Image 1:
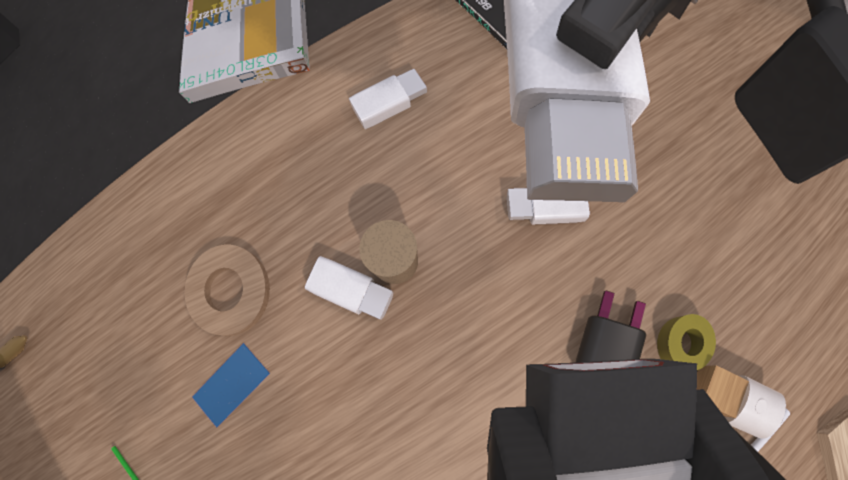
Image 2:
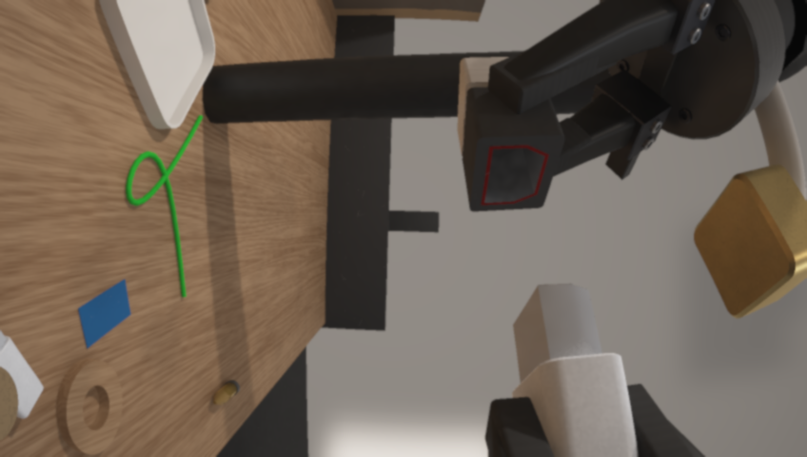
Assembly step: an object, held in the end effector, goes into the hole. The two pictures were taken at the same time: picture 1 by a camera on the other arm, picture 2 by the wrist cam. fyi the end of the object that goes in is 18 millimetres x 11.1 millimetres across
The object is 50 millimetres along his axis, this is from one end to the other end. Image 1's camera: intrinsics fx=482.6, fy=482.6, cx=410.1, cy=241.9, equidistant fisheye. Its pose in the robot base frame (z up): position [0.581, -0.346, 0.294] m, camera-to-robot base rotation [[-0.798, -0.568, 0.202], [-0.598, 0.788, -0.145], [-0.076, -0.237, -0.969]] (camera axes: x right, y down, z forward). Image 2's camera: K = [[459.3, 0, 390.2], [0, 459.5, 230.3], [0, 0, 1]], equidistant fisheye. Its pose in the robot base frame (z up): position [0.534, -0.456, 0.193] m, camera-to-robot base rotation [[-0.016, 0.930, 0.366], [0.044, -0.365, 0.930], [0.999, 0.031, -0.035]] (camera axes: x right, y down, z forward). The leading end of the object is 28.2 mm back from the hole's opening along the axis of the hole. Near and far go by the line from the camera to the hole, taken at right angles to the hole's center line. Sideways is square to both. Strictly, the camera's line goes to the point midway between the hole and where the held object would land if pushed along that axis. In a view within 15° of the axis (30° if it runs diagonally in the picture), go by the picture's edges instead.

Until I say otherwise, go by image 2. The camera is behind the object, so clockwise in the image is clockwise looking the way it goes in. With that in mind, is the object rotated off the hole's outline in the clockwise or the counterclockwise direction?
It's rotated off in the clockwise direction.
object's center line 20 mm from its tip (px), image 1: (576, 84)
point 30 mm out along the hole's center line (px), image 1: (602, 188)
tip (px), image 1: (585, 192)
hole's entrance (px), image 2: (514, 176)
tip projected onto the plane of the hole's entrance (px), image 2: (526, 188)
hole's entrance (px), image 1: (608, 365)
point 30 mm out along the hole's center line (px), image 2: (540, 305)
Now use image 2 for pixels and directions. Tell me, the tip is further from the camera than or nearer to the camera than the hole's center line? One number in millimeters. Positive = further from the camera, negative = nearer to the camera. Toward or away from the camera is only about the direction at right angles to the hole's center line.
5.3
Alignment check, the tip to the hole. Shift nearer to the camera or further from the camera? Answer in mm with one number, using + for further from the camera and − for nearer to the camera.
-5.3
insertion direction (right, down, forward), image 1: [-0.01, 0.99, -0.17]
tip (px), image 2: (550, 304)
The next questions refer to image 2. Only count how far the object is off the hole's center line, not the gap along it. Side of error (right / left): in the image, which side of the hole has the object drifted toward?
Right
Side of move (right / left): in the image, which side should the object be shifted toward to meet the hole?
Left
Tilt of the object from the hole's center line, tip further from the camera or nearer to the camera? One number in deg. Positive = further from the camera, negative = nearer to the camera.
1
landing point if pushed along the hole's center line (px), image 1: (590, 368)
